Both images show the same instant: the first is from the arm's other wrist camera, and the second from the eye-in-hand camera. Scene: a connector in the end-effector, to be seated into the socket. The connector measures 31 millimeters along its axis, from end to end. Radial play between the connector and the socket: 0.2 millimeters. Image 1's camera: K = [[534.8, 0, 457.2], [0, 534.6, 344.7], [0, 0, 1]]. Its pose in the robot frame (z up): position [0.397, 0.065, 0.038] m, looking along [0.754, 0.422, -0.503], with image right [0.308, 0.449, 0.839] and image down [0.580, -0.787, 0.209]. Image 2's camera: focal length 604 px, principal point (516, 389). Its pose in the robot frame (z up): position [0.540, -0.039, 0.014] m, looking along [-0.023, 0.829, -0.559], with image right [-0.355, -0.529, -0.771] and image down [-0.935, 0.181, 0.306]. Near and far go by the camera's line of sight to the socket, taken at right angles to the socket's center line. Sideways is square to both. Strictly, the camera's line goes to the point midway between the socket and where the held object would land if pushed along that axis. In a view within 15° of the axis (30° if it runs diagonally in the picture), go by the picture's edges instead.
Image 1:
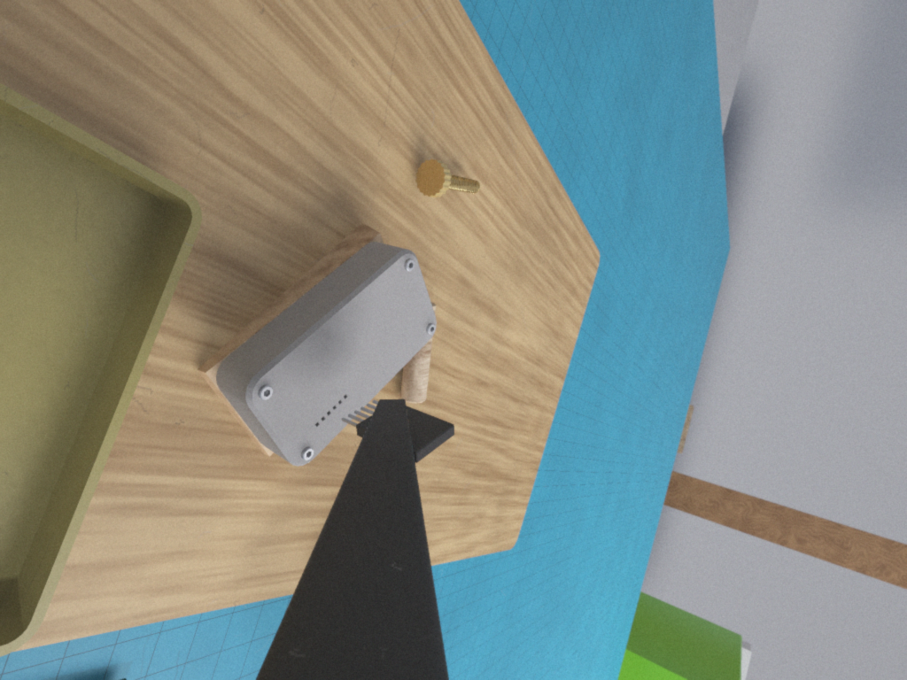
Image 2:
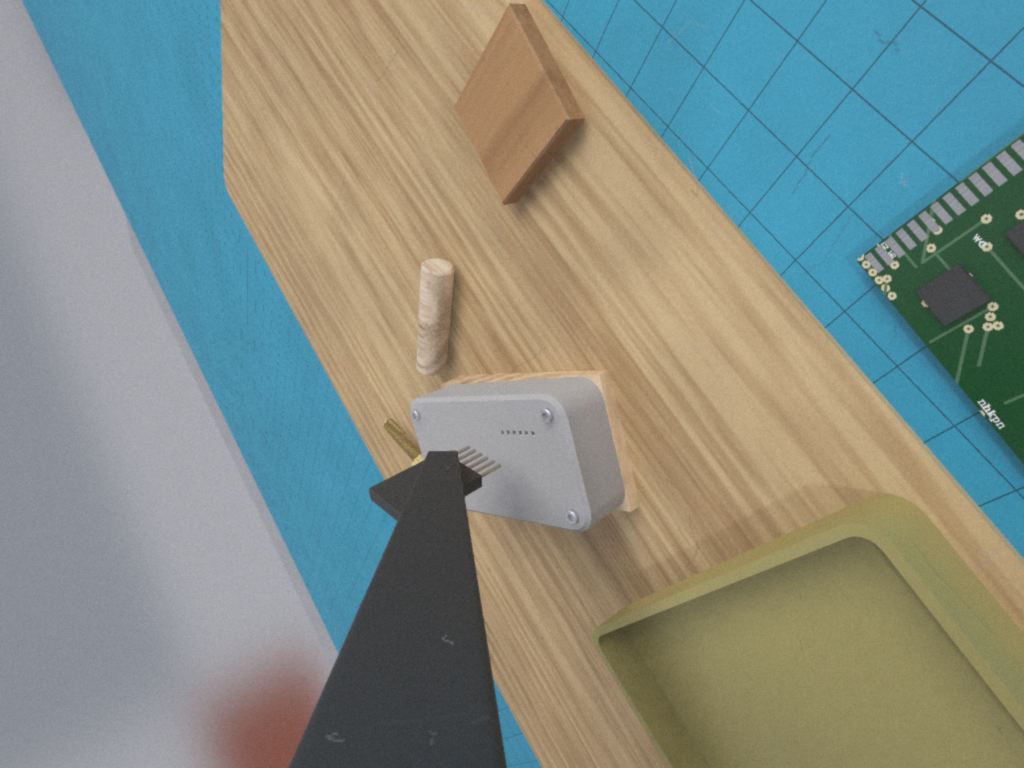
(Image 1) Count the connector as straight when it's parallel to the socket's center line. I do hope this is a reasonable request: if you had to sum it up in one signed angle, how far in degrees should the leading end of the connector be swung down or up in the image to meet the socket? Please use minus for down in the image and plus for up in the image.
+3.0°
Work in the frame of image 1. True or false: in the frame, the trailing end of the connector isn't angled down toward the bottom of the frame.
True
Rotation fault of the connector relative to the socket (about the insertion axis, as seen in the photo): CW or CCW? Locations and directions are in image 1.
CW
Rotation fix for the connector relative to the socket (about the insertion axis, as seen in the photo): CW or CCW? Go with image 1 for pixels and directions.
CCW
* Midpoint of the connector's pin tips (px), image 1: (358, 409)
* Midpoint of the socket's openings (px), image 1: (331, 410)
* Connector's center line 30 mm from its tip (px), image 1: (433, 441)
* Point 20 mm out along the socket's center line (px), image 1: (375, 433)
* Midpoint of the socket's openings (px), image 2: (517, 433)
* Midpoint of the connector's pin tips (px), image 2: (484, 455)
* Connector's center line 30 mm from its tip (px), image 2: (391, 506)
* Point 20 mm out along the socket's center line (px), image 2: (462, 460)
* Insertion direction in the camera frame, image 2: [0.70, -0.30, 0.64]
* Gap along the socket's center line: 10.7 mm
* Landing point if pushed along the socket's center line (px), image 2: (512, 441)
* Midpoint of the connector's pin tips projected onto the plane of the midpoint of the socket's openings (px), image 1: (335, 398)
